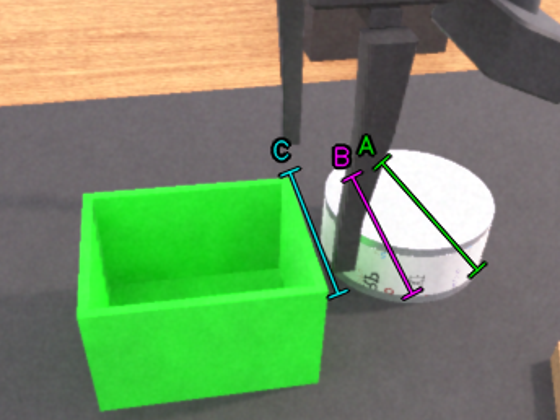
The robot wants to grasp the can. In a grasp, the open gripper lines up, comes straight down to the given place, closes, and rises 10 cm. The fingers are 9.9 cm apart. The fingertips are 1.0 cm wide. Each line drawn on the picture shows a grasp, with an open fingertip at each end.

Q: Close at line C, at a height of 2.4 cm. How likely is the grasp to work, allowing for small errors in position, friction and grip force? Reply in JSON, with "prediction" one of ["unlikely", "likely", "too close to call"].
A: {"prediction": "unlikely"}
